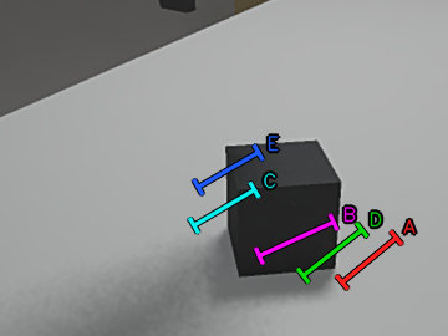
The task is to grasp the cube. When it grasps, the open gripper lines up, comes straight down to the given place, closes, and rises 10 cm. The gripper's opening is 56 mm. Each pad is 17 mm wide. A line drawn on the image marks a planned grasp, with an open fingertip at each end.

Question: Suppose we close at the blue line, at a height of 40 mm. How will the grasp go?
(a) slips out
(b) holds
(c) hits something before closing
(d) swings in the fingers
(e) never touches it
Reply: a
